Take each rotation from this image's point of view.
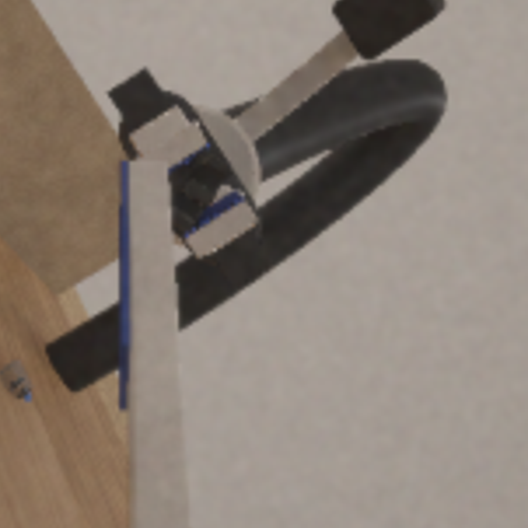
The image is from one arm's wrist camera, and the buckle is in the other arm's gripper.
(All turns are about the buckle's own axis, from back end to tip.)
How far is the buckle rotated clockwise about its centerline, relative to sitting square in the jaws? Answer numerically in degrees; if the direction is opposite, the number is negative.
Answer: -22
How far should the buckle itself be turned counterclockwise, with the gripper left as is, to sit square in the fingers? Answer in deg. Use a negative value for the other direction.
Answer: -22
